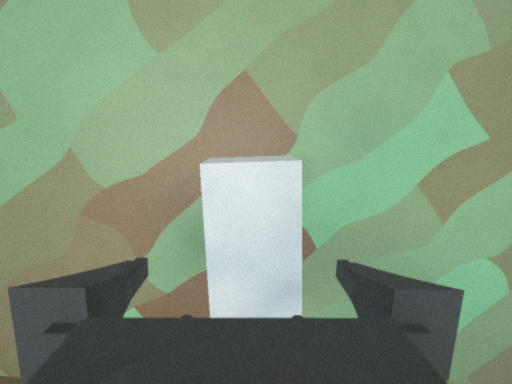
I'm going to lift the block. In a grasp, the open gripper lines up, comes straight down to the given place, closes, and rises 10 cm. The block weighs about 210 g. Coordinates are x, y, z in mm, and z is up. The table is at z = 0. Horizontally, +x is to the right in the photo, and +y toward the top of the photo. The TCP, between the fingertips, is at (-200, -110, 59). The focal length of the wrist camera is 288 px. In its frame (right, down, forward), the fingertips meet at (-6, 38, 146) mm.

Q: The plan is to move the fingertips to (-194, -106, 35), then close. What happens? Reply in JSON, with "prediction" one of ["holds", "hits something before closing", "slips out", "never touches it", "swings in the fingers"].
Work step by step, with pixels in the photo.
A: Open fingertips: (171, 242) and (333, 244)
Their height above the table: 35 mm
Way in: clear.
The fingers overlap it by 6 mm from their tips.
Width at the pads: 54 mm
Once gripped, the pads press on it head-on.
Weight: about 210 g
Center of mass: (253, 238), 3 mm horizontally from the middle of where it's gripped
The pads can hold that.
Answer: {"prediction": "holds"}

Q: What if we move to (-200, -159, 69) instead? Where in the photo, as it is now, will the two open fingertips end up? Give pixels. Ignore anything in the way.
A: (149, 365) and (336, 365)

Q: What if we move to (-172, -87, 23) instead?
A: (211, 204) and (363, 207)
